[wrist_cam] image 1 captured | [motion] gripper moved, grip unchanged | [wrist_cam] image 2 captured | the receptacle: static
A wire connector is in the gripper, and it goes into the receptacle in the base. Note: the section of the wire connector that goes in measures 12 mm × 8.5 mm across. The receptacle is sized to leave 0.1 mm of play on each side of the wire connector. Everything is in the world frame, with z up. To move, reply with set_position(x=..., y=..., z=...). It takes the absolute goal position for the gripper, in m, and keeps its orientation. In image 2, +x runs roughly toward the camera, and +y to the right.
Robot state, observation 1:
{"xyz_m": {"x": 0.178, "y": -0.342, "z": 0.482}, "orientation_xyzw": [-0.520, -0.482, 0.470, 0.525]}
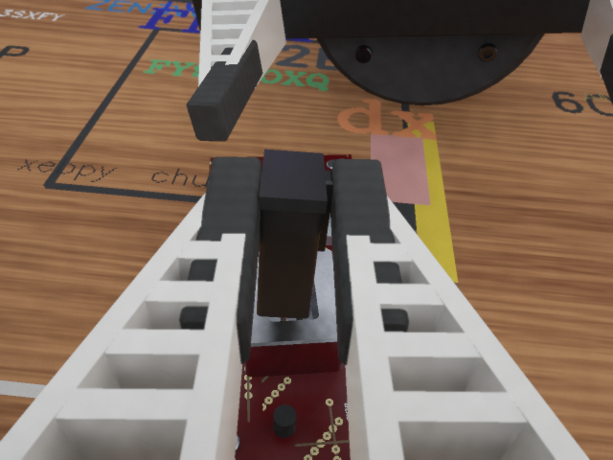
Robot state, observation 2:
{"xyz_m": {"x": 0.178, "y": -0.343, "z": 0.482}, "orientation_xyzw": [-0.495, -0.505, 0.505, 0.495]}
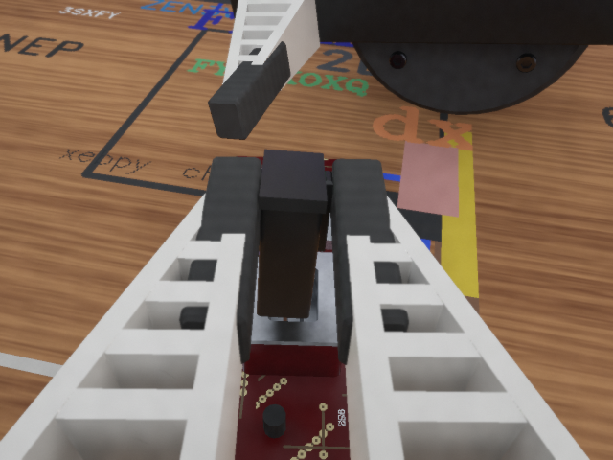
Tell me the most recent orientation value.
[-0.495, -0.505, 0.505, 0.495]
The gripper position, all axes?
{"x": 0.178, "y": -0.343, "z": 0.482}
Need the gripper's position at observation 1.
{"x": 0.178, "y": -0.342, "z": 0.482}
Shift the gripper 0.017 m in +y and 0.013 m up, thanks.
set_position(x=0.178, y=-0.326, z=0.495)
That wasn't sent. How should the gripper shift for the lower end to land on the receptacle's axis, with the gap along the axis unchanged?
set_position(x=0.174, y=-0.341, z=0.482)
